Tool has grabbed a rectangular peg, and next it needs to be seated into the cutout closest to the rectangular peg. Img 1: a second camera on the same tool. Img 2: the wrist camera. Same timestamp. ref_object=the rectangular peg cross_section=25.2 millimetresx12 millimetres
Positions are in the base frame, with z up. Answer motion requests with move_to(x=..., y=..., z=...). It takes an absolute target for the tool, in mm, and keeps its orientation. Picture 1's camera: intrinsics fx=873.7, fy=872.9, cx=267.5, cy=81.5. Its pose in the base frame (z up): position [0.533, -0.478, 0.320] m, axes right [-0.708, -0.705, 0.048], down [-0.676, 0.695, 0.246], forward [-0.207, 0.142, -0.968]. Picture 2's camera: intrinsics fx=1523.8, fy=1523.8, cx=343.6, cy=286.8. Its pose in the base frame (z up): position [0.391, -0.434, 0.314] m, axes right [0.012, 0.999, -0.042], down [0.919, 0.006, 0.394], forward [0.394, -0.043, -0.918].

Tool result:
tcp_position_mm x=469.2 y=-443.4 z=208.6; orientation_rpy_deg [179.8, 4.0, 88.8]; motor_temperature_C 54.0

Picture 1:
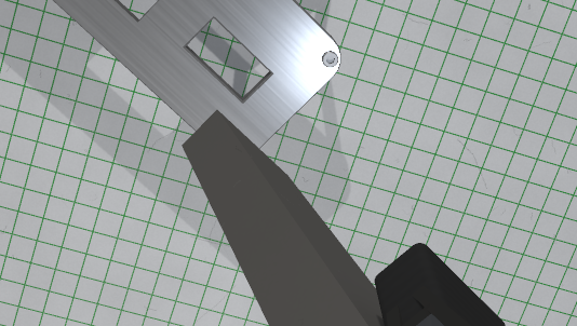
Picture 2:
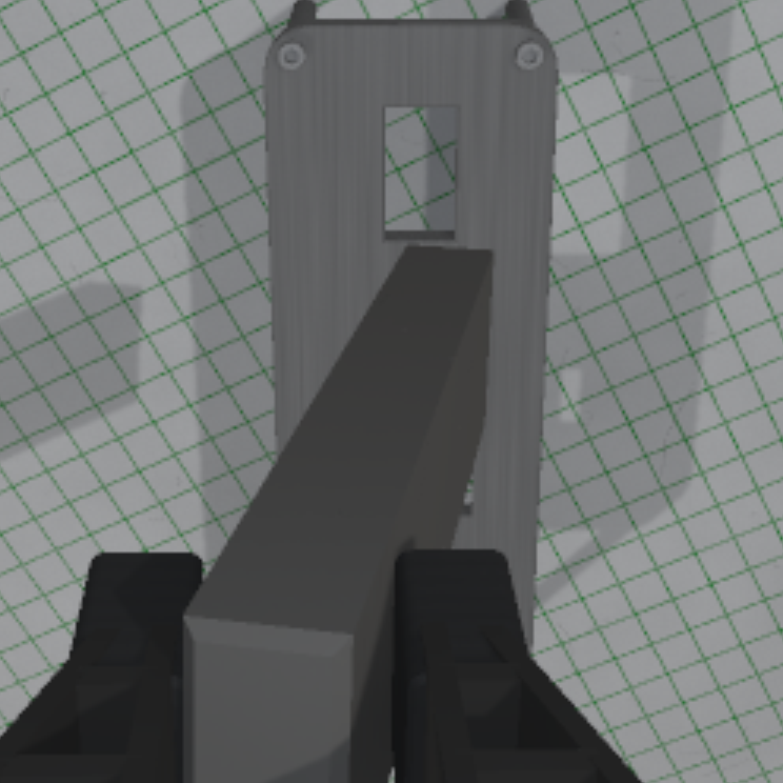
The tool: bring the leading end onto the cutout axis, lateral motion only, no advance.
move_to(x=474.2, y=-446.8, z=208.6)
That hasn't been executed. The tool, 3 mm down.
move_to(x=469.2, y=-443.4, z=205.6)
